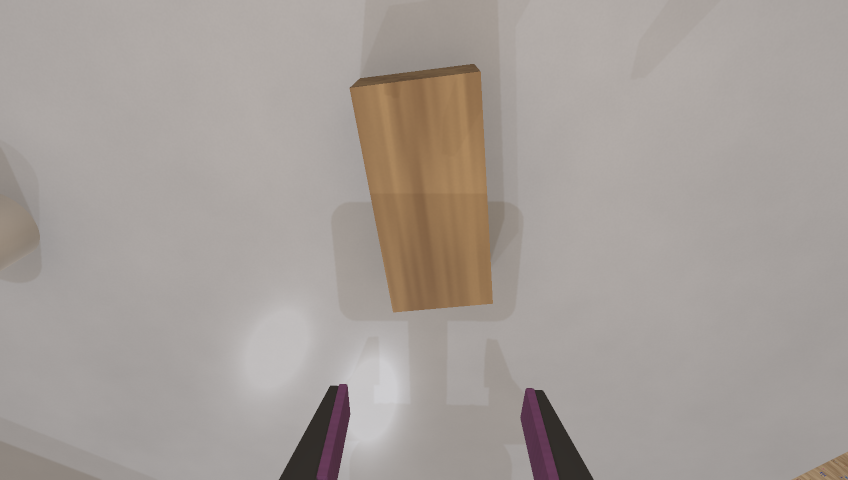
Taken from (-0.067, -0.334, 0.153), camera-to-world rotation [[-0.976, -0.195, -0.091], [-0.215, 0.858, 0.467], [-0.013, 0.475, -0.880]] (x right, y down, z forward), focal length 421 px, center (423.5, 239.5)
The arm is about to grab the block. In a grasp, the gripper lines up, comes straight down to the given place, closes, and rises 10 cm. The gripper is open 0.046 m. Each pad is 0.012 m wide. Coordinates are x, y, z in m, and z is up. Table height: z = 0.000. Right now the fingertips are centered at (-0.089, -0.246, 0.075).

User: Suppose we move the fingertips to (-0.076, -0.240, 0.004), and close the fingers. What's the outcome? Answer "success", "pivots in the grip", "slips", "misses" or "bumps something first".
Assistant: bumps something first

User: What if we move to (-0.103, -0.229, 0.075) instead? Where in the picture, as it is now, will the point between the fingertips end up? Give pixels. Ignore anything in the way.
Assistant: (471, 447)
